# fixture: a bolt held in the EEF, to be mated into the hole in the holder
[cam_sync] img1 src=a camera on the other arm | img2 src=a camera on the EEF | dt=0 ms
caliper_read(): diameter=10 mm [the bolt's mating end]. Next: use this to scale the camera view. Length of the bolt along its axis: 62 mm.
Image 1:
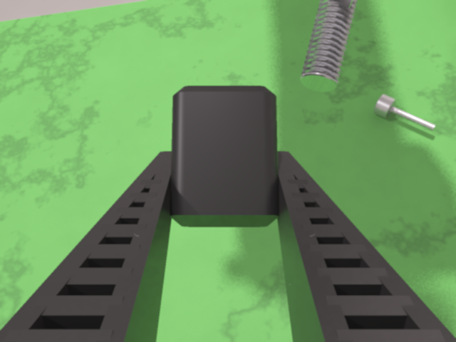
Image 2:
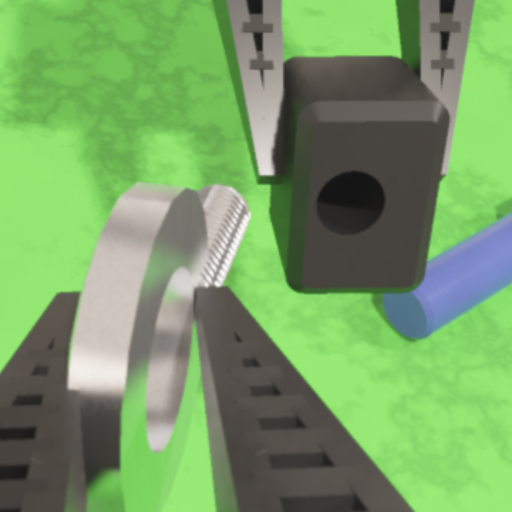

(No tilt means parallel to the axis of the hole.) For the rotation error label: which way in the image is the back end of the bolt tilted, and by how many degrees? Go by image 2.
Left, 15°

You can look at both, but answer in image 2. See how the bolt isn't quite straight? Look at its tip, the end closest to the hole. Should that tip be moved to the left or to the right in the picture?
Left

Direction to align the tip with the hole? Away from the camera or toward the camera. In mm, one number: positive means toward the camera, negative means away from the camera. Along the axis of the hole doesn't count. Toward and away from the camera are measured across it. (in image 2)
-8

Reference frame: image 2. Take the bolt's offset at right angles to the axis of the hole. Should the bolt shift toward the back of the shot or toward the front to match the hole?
Toward the back
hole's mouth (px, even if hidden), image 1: (235, 105)
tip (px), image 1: (318, 83)
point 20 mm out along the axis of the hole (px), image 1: (234, 34)
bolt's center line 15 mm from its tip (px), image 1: (330, 33)
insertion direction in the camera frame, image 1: [0.00, 0.98, -0.19]
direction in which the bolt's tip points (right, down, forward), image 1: [-0.26, 0.94, -0.21]
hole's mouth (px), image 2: (350, 203)
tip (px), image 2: (219, 212)
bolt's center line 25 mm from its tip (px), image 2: (180, 290)
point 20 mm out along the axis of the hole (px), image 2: (375, 258)
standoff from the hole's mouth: 6 mm
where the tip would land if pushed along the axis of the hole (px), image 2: (217, 198)
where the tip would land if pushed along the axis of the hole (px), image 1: (319, 104)
